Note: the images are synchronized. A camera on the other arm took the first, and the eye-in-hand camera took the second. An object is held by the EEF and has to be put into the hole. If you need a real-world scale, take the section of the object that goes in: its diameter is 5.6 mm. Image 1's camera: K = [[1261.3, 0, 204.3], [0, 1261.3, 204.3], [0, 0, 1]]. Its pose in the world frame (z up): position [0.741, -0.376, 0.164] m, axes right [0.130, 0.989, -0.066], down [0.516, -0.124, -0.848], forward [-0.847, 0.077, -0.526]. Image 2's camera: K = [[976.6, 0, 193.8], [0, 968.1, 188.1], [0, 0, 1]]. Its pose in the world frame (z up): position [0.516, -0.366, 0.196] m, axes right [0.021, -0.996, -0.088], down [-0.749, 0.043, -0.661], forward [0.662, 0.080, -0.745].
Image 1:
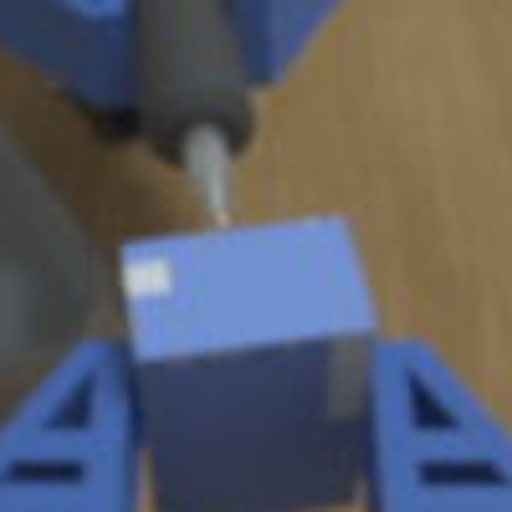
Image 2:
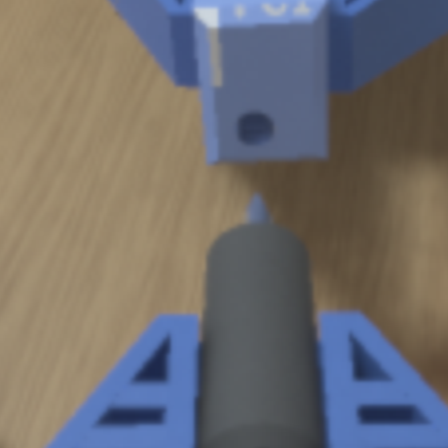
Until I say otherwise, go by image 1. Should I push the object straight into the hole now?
Yes. It's lined up and straight, so slide it straight in.
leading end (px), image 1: (220, 224)
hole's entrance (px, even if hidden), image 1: (248, 350)
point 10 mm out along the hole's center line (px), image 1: (233, 281)
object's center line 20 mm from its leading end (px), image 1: (197, 114)
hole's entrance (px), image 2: (254, 129)
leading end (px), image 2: (256, 195)
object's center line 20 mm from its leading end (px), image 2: (258, 278)
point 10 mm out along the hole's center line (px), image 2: (255, 160)
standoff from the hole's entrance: 0.019 m
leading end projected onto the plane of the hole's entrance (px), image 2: (255, 131)
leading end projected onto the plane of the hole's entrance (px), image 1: (247, 352)
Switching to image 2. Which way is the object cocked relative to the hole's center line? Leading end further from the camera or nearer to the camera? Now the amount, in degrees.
0.0°
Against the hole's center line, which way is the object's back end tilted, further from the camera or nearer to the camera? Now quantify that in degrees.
0.0°
